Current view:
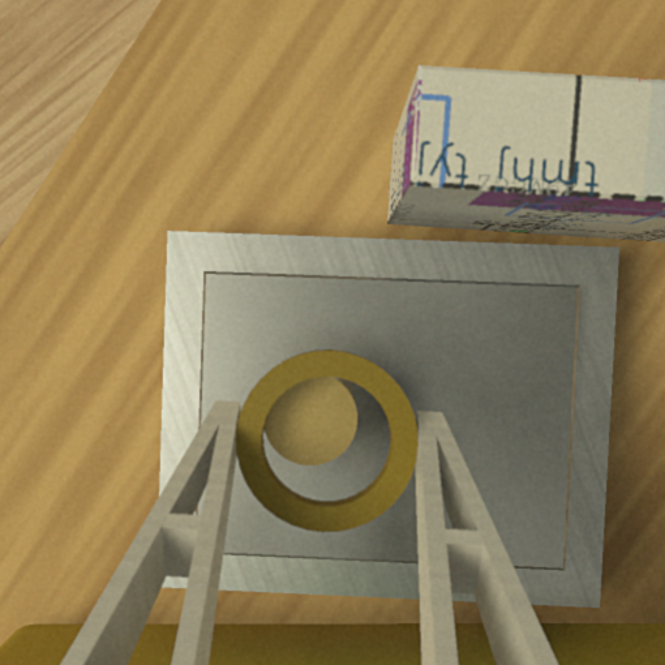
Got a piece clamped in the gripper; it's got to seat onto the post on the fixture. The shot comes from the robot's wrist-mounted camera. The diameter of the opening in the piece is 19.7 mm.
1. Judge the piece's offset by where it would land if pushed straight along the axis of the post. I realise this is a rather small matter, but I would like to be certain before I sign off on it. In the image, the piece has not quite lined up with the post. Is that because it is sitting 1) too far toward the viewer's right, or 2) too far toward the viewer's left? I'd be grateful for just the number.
1
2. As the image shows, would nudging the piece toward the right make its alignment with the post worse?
Yes
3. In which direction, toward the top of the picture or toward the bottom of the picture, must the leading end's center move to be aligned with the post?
up
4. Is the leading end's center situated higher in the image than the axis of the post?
no
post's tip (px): (310,418)
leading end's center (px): (326,437)
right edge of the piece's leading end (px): (415,438)
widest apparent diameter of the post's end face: 95 px
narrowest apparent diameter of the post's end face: 93 px
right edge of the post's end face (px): (357,418)
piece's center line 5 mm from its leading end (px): (326,441)
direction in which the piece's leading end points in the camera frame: [0.03, -0.05, 1.00]
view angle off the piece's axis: 7°
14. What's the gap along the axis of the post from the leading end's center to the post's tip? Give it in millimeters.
Hard to tell when looking along the axis: about 0 to 11 mm. A side view would settle it.
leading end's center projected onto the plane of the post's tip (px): (326,436)
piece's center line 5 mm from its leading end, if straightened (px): (326,441)
